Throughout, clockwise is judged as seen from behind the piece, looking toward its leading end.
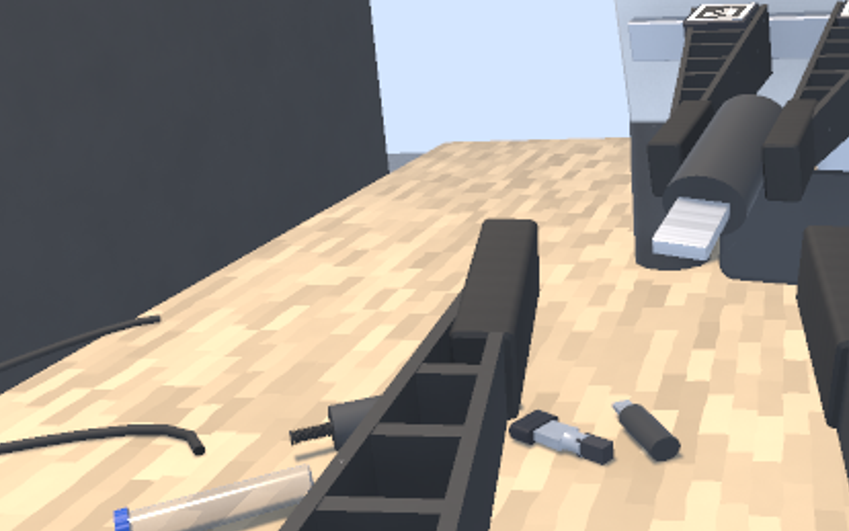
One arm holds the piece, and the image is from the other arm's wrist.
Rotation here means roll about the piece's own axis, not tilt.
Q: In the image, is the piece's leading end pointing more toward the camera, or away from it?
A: Toward
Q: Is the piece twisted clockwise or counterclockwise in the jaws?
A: Counterclockwise
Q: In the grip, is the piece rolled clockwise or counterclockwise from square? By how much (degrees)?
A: 6° counterclockwise
